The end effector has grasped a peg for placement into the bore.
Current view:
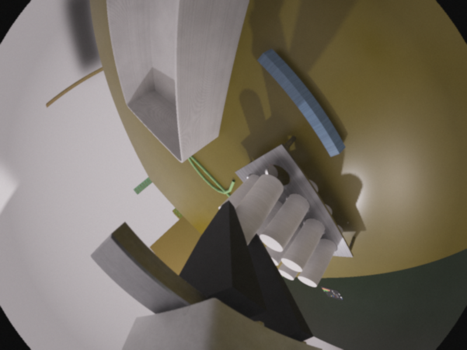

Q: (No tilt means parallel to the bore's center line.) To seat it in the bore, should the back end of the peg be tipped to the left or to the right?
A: left
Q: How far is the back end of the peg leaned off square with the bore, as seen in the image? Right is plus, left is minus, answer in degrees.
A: 5°
